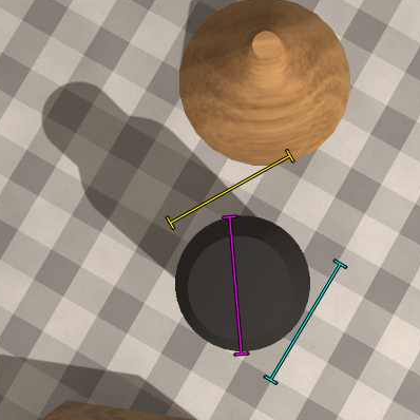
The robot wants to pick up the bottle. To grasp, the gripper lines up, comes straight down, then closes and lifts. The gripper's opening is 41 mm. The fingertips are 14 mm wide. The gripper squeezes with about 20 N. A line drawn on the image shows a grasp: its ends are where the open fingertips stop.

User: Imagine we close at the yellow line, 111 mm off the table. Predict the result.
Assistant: The fingers miss it, and close on air.
